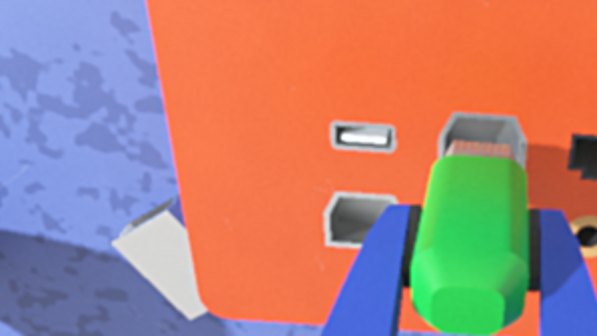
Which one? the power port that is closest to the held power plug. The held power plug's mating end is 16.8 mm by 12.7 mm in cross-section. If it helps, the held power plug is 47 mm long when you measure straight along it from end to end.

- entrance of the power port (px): (482, 145)
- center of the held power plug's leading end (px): (480, 168)
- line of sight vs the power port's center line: 27°
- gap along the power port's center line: 8 mm
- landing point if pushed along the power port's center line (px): (482, 151)
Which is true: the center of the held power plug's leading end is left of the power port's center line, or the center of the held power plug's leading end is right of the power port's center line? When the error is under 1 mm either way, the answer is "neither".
neither
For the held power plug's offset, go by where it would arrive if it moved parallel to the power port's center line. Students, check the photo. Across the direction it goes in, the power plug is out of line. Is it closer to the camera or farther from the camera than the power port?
Farther
